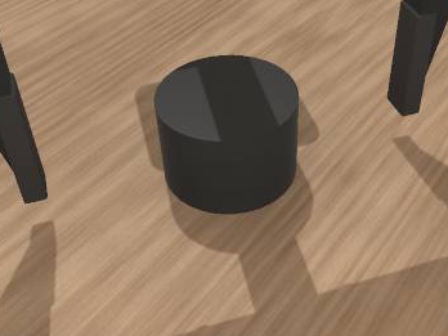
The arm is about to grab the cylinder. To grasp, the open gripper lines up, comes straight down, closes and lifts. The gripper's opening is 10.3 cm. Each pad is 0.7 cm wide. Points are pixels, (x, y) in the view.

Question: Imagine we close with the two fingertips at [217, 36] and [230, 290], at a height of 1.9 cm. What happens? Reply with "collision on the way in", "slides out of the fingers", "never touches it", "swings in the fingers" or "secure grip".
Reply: secure grip
